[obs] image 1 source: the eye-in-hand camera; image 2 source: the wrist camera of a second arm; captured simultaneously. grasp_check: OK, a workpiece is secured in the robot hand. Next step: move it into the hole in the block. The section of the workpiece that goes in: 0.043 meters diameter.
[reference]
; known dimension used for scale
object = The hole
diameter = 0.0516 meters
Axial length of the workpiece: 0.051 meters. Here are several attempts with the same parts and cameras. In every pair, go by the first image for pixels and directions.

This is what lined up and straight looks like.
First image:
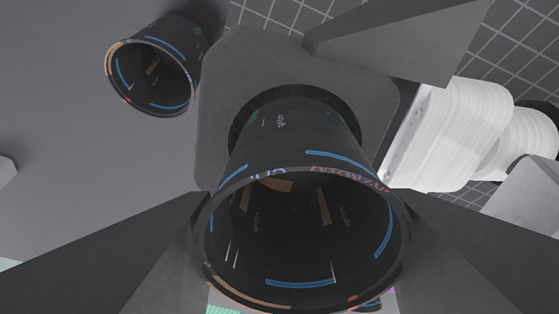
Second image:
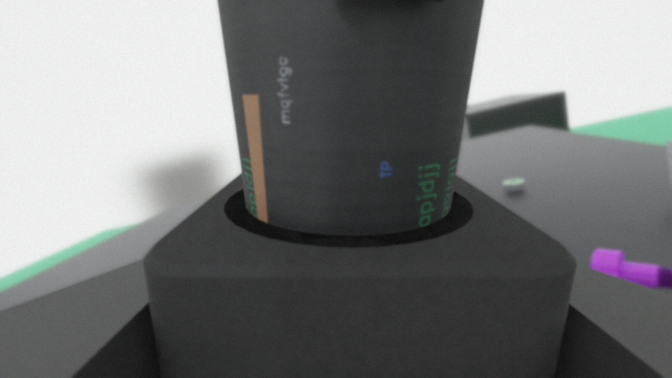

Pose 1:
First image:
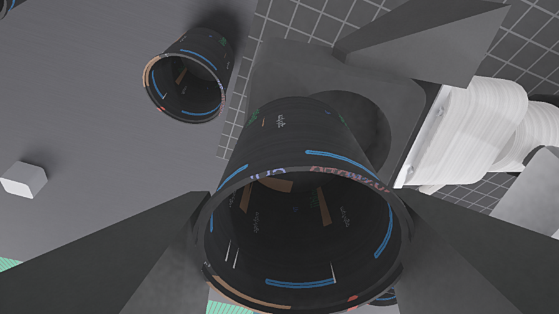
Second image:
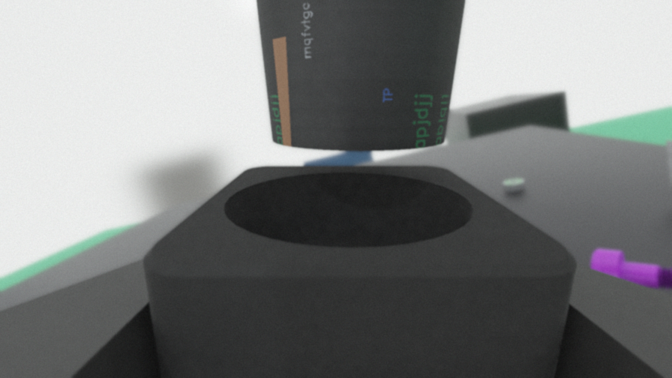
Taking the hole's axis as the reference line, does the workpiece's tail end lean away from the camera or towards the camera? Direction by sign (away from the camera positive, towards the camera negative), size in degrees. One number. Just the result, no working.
0

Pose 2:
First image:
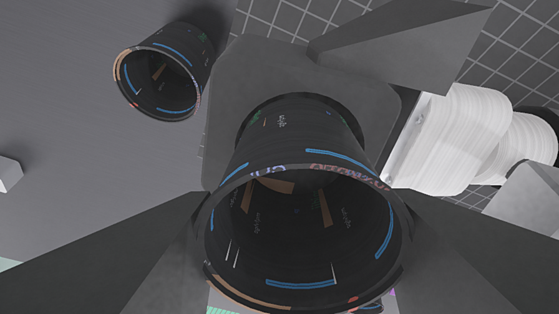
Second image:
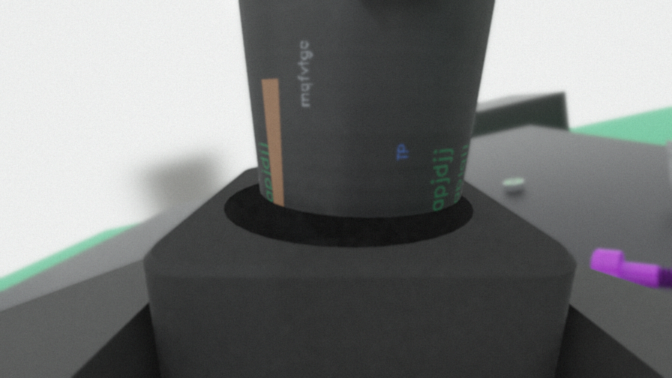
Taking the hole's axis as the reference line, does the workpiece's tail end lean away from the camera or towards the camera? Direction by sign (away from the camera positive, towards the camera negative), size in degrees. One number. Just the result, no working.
-1
